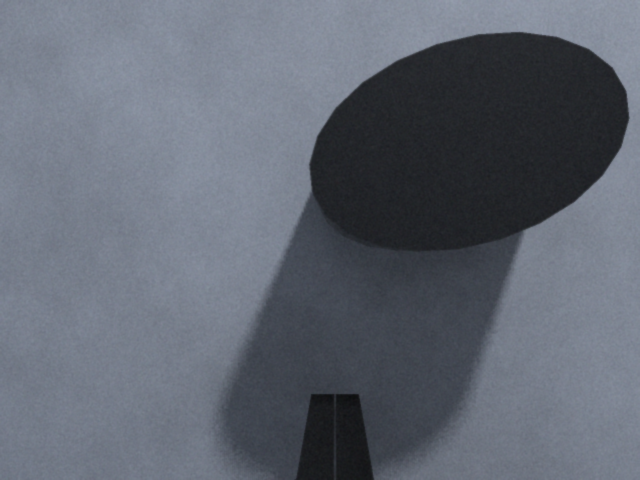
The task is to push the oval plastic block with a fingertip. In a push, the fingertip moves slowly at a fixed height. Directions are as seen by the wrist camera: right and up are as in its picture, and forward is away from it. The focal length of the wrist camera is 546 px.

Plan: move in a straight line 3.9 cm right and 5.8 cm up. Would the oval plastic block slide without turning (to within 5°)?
No
